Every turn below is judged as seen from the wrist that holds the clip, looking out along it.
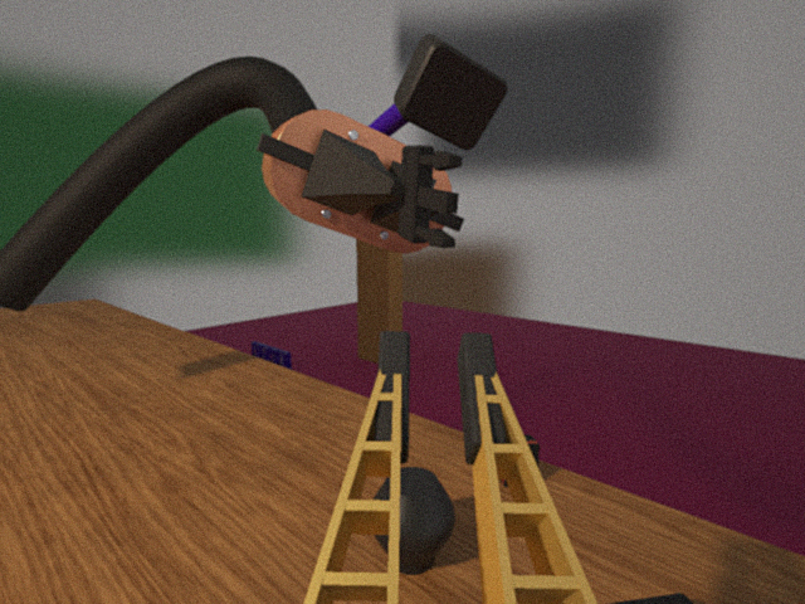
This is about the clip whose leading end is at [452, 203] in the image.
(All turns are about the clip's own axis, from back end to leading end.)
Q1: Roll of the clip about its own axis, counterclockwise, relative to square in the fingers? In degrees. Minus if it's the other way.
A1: -20
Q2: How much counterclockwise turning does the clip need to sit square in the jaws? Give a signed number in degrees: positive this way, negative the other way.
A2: 20
